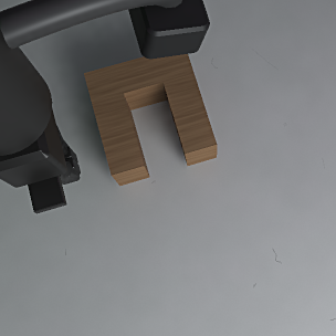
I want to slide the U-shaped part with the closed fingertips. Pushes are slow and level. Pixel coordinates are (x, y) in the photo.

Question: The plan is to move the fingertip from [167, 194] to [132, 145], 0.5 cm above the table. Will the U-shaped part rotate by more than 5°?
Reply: Yes
